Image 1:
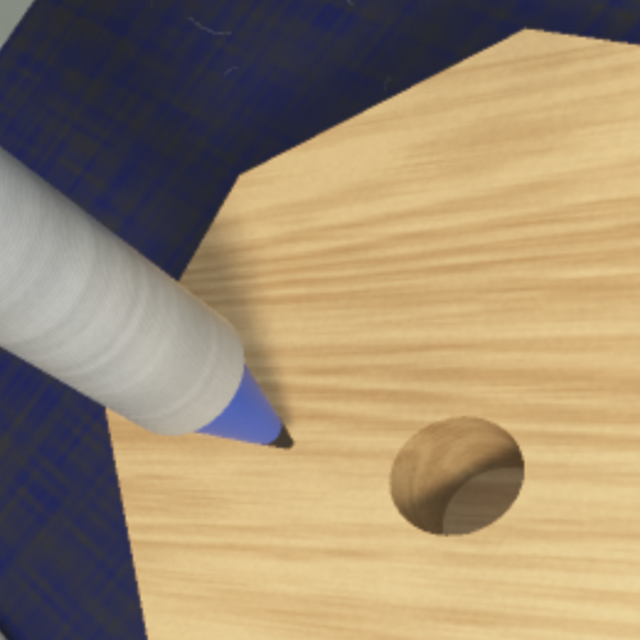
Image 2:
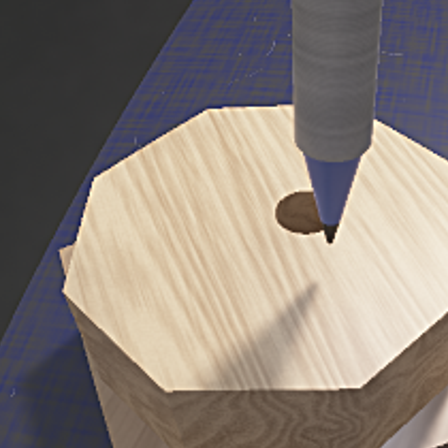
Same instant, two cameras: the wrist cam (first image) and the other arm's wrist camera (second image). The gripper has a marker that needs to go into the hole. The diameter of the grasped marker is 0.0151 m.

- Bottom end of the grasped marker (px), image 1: (288, 443)
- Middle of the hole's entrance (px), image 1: (454, 475)
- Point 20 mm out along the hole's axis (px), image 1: (401, 425)
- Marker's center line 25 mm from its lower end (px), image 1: (199, 384)
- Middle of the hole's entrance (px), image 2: (306, 211)
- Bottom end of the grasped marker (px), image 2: (330, 241)
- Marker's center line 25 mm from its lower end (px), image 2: (332, 154)
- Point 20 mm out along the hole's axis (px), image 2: (303, 148)
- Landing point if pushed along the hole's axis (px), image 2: (330, 264)
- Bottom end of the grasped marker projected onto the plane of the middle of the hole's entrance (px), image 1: (310, 460)

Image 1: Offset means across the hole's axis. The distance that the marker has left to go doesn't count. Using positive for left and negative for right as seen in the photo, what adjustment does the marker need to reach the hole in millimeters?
-17.1 mm

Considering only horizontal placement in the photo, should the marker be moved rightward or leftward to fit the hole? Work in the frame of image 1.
It should be moved rightward.

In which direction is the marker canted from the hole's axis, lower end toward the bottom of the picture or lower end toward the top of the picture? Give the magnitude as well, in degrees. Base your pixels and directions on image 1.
1° up

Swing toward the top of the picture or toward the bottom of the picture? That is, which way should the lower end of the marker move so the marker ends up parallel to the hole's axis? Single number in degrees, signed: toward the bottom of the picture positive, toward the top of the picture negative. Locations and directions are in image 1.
1

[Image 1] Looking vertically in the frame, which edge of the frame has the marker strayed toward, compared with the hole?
The top edge

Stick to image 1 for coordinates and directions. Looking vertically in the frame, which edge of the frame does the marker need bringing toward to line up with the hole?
The bottom edge

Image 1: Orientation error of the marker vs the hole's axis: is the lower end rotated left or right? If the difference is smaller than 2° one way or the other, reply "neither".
neither

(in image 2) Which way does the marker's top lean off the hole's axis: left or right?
Right

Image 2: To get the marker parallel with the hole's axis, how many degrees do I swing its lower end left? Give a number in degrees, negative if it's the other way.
-2
